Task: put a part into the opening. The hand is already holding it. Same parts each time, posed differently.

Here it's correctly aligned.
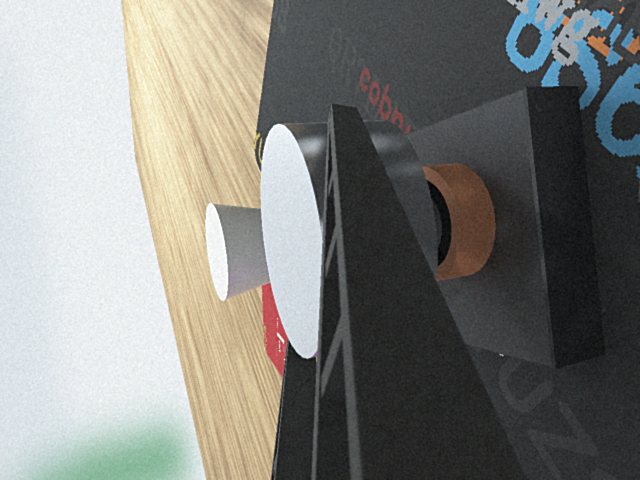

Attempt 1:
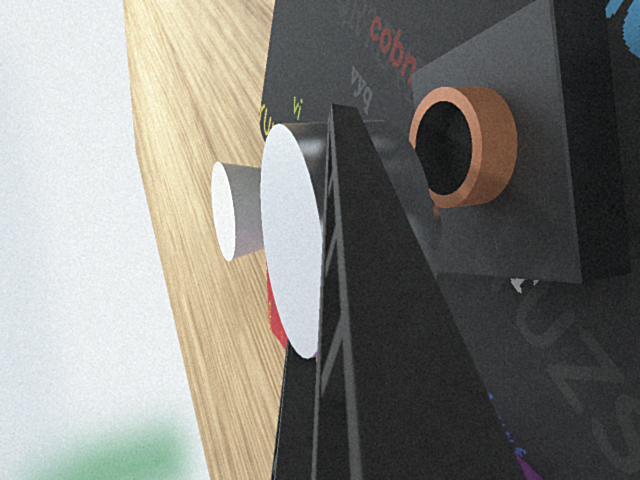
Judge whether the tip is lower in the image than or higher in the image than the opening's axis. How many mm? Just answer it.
Lower, 15.7 mm

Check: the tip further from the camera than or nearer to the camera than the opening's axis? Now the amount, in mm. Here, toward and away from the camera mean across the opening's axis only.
Further, 3.4 mm
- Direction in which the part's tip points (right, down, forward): [0.92, -0.12, 0.38]

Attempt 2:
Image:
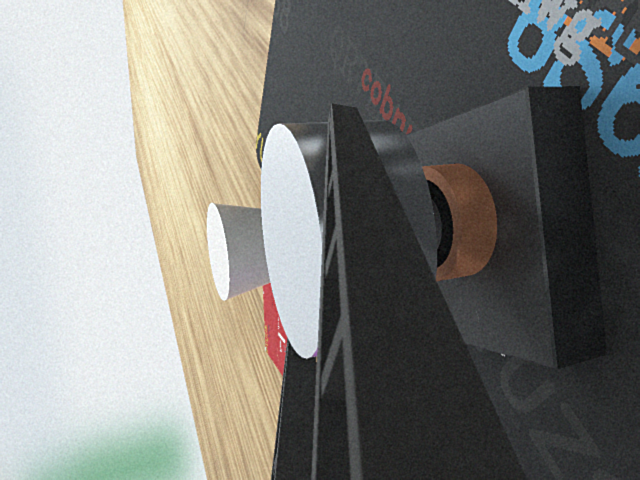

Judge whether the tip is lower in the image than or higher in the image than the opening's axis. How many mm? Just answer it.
0.0 mm

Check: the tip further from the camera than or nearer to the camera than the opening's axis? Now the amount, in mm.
0.0 mm
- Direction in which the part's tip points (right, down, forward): [0.92, -0.12, 0.37]

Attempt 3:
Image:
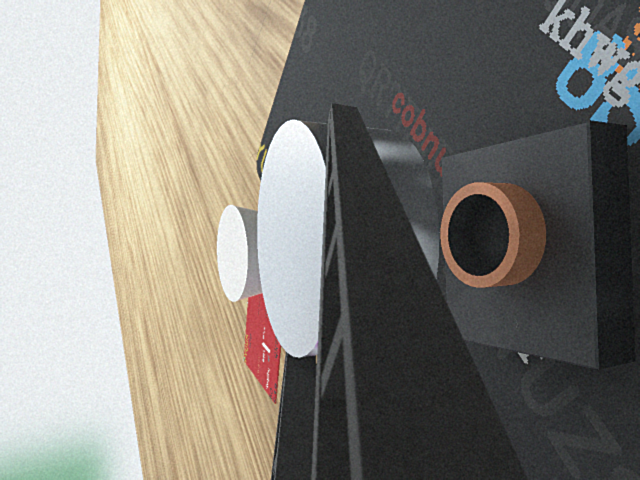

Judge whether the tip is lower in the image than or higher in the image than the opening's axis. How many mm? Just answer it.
Higher, 0.1 mm

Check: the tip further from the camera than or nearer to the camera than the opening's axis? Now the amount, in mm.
0.0 mm
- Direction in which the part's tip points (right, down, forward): [0.88, -0.02, 0.47]

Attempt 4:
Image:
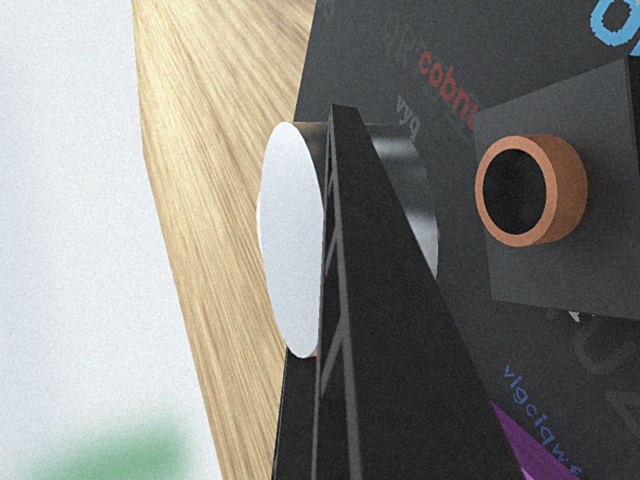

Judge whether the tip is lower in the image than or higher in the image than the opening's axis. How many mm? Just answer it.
Lower, 5.8 mm

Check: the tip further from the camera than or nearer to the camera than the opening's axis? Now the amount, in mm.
Further, 4.4 mm
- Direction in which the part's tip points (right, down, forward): [0.91, -0.08, 0.41]

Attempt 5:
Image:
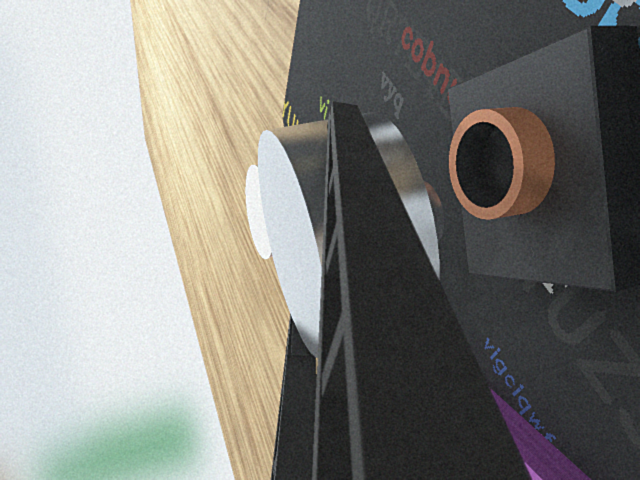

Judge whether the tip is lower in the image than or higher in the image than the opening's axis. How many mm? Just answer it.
Lower, 8.6 mm

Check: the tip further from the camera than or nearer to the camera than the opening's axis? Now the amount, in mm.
Nearer, 2.2 mm
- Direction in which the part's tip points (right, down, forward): [0.92, -0.23, 0.31]

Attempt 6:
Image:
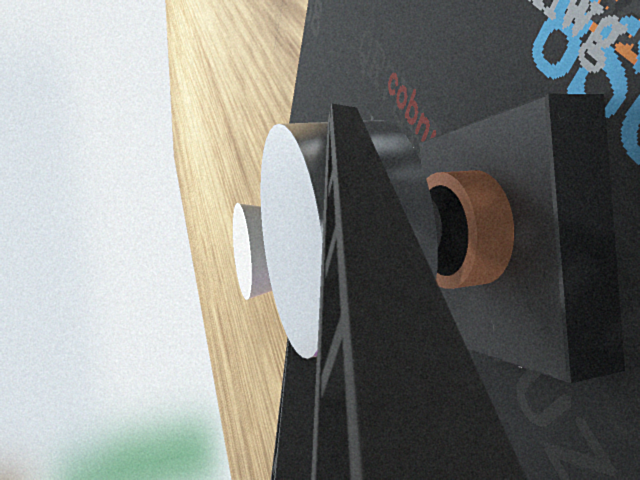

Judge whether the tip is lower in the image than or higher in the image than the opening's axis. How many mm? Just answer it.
Higher, 1.7 mm

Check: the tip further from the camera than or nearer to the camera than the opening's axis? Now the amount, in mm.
Further, 1.9 mm
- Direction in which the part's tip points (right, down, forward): [0.92, -0.12, 0.38]

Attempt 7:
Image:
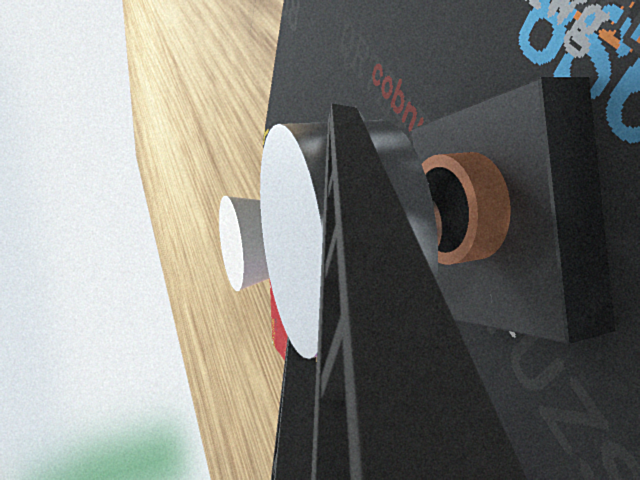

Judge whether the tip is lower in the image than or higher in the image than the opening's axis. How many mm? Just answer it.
Lower, 2.5 mm

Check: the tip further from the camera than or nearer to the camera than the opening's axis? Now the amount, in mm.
Nearer, 2.8 mm
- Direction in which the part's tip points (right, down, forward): [0.91, -0.13, 0.38]
